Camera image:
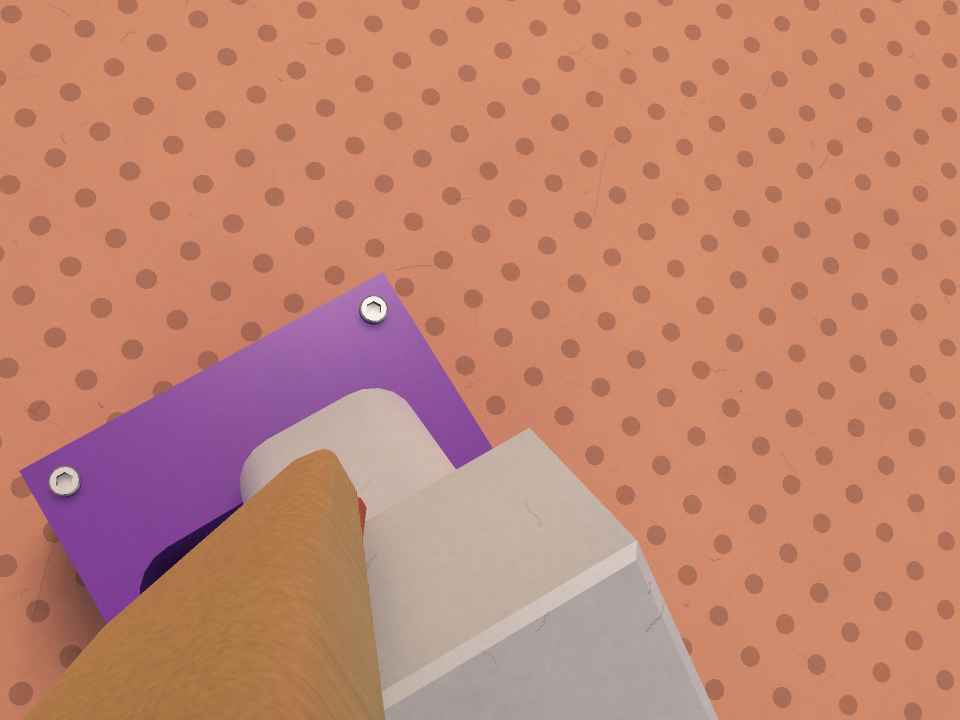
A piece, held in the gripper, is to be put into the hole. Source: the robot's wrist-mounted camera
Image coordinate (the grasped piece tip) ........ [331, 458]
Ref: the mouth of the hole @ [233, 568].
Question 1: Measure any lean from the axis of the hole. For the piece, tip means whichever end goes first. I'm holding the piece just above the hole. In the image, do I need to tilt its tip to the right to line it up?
Yes
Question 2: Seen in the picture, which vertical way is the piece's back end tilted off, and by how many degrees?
Down, 30°
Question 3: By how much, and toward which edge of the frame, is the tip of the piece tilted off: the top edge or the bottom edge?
30° toward the top edge
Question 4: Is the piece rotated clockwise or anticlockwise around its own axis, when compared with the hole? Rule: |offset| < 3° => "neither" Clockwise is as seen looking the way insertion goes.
neither
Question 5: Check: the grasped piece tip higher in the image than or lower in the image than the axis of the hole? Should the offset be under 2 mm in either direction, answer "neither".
higher
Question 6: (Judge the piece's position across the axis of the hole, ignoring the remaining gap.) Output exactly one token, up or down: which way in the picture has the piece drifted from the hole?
up
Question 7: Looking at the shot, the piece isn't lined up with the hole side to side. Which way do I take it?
Left
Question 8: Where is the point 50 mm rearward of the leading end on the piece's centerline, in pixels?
[400, 605]
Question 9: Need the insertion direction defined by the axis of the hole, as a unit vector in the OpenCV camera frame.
[-0.19, 0.23, 0.95]
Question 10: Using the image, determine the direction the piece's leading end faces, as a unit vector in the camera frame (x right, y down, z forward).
[-0.30, -0.30, 0.91]
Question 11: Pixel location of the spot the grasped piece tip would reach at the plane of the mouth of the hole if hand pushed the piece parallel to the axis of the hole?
[327, 465]
